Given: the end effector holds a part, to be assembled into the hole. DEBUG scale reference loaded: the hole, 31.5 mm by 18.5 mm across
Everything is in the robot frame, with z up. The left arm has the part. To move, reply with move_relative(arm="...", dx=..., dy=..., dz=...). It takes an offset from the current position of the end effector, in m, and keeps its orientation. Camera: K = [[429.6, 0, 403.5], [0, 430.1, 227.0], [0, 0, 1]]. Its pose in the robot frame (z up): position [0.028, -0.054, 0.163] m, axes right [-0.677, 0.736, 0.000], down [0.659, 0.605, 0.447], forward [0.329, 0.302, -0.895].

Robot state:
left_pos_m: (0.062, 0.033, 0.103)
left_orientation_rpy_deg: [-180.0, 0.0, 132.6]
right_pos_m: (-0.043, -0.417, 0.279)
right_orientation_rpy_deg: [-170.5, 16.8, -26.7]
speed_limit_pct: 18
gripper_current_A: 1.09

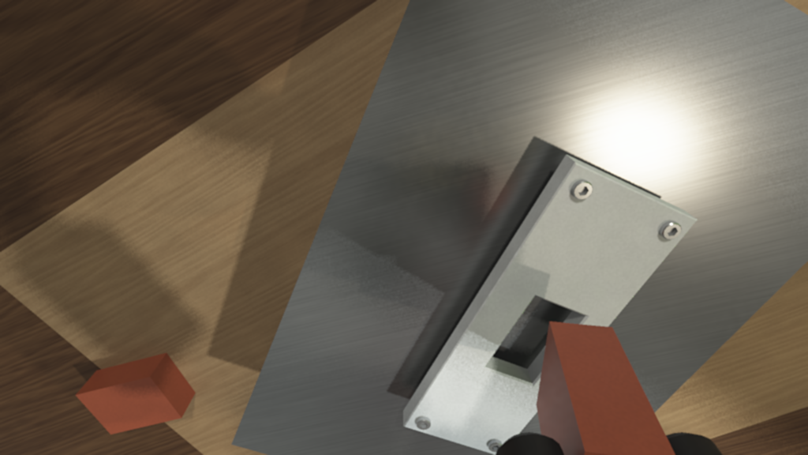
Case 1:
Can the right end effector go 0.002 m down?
move_relative(arm="right", dx=0.000, dy=0.000, dz=-0.002)

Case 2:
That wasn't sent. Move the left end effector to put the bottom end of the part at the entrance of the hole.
move_relative(arm="left", dx=0.009, dy=0.002, dz=-0.018)
